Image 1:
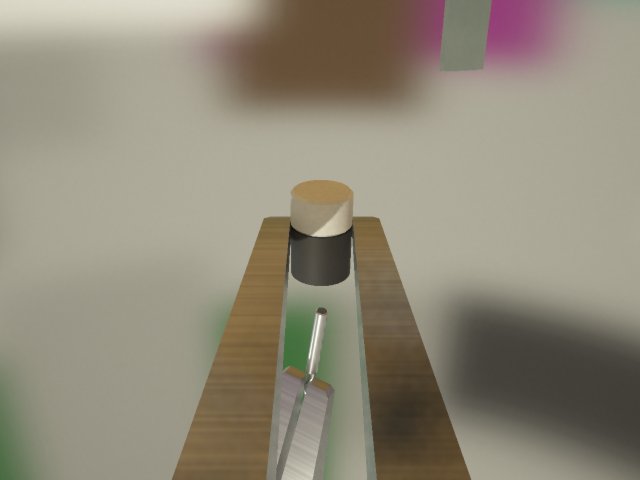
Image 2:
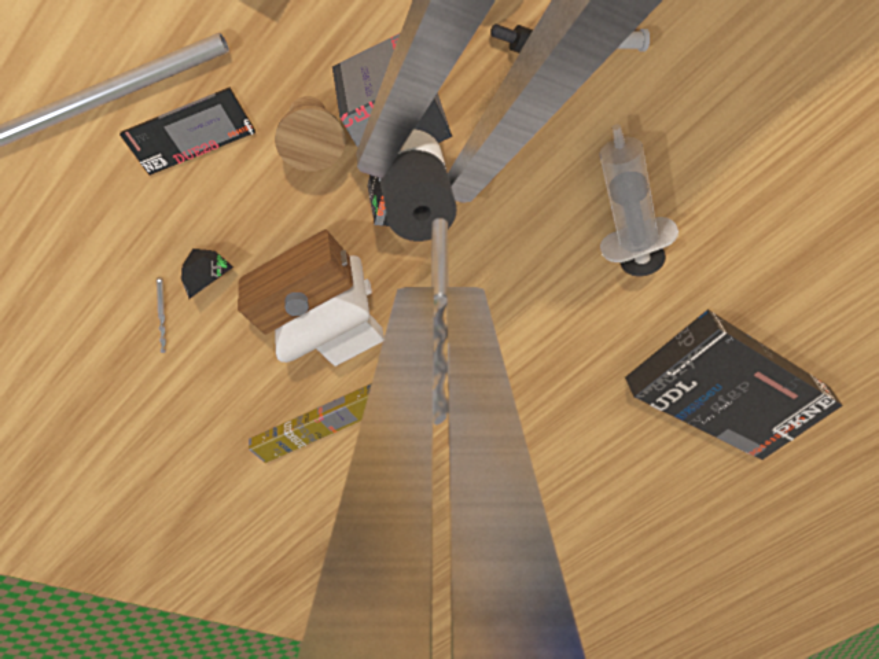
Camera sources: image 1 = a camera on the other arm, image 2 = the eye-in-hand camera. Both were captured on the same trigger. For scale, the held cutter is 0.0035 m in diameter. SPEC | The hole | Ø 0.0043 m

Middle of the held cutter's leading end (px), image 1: [322, 310]
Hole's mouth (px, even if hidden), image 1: [320, 270]
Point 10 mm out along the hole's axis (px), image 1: [319, 301]
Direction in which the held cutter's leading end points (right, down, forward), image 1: [0.13, -0.83, -0.54]
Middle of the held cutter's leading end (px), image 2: [439, 223]
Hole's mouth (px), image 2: [421, 213]
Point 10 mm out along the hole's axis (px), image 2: [428, 239]
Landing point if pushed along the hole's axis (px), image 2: [433, 197]
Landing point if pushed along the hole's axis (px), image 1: [322, 279]
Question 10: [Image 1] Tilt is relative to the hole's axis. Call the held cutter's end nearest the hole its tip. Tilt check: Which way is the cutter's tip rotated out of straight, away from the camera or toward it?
The tip is rotated 6° toward the camera.
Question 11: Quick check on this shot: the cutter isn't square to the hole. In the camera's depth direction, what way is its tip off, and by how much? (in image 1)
Toward the camera, 6°
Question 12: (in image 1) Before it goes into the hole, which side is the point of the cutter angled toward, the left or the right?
It's angled toward the right.
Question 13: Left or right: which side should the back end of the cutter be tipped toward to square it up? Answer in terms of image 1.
Right
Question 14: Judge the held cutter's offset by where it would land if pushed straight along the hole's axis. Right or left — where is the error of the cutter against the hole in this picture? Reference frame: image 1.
Right
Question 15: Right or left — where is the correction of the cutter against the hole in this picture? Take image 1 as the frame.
Left
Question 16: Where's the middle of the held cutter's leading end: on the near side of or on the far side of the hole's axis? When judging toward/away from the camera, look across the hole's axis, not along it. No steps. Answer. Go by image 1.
Near side
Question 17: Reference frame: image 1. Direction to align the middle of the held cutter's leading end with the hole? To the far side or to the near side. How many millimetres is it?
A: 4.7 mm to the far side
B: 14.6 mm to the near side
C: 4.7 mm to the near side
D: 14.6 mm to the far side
A
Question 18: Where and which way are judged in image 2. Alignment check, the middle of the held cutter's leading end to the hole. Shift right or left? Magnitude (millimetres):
3.3 mm left
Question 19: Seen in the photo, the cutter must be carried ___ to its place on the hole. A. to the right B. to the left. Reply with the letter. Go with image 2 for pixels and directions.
B
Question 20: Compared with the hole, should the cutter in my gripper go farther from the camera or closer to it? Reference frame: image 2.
It should go farther from the camera.
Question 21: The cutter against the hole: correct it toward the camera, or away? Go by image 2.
away
